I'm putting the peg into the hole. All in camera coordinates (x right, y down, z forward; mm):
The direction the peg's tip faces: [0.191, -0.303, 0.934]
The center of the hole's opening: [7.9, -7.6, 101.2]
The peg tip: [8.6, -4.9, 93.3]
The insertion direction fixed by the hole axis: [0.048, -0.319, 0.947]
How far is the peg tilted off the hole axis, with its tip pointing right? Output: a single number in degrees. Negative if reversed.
+8
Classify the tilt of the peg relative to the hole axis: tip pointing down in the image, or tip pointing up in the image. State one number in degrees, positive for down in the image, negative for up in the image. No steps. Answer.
+1
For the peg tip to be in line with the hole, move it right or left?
Left
